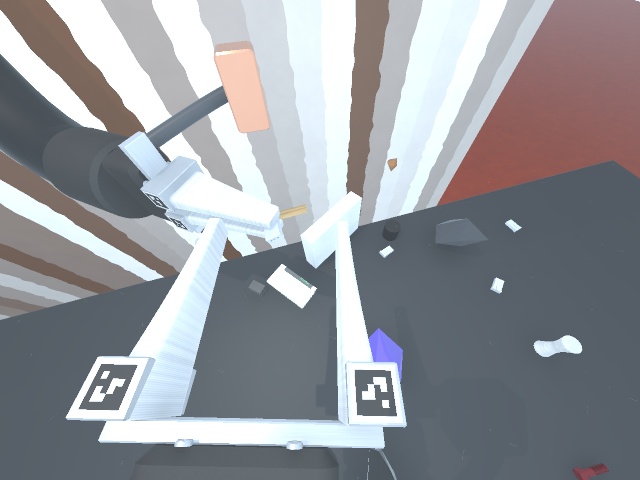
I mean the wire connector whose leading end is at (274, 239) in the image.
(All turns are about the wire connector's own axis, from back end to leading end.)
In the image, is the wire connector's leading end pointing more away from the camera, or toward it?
Toward
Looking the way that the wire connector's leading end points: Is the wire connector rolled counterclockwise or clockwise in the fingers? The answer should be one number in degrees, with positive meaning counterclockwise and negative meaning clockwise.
-18
